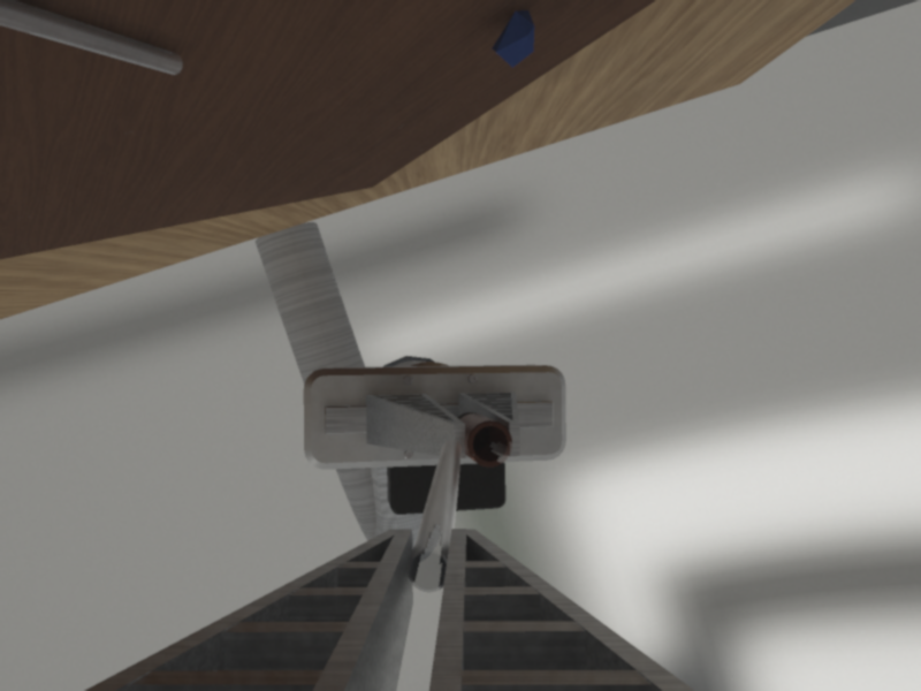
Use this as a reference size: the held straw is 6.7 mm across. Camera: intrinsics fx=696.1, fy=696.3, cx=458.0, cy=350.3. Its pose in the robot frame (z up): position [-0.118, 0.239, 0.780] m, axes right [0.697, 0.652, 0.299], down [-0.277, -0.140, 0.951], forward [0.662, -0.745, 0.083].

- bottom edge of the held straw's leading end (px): (451, 459)
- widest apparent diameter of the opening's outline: 36 px
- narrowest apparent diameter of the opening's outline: 34 px
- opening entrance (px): (490, 443)
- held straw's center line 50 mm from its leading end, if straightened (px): (481, 474)

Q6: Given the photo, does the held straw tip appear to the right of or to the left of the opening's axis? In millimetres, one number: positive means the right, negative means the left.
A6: -16.2

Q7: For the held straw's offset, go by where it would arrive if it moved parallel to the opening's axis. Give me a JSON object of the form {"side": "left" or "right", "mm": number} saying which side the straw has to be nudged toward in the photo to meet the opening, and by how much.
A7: {"side": "right", "mm": 16.2}

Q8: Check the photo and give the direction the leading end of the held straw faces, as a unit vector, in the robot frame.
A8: [0.68, -0.73, 0.08]
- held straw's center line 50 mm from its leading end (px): (446, 476)
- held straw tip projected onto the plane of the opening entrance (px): (446, 445)
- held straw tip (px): (451, 449)
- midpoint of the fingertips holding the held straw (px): (432, 566)

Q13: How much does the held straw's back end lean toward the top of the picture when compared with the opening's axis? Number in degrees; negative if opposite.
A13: -1
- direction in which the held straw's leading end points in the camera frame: [0.02, 0.00, 1.00]

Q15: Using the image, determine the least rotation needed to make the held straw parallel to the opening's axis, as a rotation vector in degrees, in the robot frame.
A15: [3, 1, -11]

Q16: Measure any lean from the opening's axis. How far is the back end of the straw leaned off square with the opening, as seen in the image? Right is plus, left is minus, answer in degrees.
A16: -11°
